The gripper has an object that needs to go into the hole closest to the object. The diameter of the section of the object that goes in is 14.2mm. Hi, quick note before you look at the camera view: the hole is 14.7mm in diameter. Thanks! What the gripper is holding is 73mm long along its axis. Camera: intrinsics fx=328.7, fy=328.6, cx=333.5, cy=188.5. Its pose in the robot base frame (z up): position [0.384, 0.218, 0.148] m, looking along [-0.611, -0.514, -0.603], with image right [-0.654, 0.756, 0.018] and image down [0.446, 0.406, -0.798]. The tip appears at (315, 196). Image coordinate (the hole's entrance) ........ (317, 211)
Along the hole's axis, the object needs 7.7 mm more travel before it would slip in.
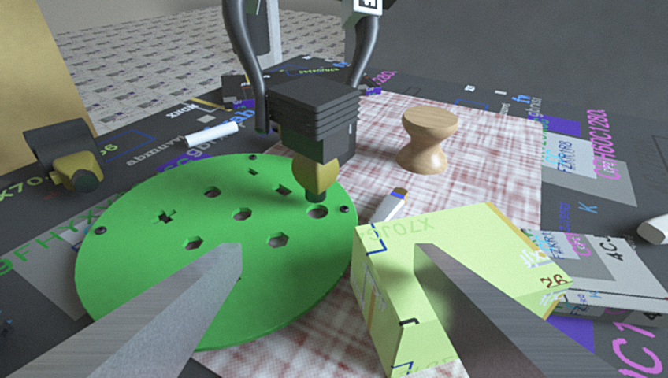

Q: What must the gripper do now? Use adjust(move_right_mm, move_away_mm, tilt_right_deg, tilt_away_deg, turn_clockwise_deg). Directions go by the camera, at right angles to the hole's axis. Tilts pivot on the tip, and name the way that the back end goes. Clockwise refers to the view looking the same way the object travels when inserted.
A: adjust(1.0, -5.6, 0, 0, 0)

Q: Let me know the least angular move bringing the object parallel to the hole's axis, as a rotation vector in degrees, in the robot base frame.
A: [0, 0, 0]

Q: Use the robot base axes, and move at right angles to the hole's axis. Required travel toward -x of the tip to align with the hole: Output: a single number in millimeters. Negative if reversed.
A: -3.3

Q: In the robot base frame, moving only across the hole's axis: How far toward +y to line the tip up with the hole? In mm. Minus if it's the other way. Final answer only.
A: 4.6

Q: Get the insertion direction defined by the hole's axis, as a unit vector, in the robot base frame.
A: [0.00, 0.00, -1.00]

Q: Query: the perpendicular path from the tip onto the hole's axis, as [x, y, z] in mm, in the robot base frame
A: [3.3, 4.6, 0.0]
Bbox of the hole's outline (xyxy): [306, 204, 328, 218]
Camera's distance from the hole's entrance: 21.8 cm
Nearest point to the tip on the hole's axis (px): (317, 202)
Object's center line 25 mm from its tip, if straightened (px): (315, 165)
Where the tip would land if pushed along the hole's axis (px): (315, 205)
